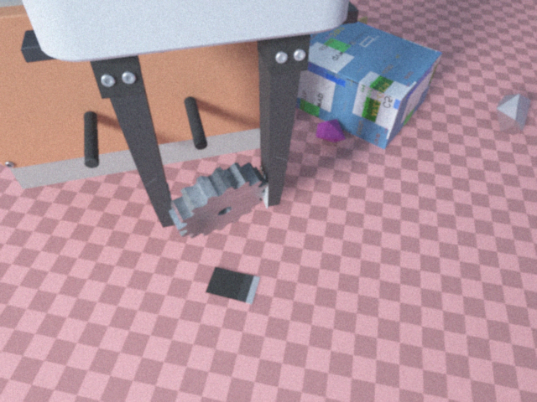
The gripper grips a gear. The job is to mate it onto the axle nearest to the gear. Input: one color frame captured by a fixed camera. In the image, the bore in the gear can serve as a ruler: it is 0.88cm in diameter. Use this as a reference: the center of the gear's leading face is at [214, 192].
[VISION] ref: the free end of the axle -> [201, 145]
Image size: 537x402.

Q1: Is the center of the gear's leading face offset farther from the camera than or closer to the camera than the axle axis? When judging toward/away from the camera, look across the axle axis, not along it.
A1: farther

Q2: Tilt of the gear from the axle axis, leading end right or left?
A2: left

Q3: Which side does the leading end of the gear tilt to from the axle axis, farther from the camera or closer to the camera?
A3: closer

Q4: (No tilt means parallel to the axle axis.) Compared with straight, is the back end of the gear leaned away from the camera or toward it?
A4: Away from the camera

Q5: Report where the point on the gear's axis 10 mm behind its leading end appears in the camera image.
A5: [222, 206]

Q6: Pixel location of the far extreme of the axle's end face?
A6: [202, 149]

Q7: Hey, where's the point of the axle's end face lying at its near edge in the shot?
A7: [200, 141]

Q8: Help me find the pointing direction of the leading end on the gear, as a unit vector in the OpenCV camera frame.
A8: [-0.49, -0.82, 0.31]

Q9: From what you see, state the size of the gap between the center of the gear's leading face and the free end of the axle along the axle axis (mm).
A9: 38 mm

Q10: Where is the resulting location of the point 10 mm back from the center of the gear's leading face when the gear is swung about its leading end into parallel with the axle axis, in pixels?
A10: [218, 205]

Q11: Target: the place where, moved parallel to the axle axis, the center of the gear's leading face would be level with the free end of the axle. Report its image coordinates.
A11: [203, 147]
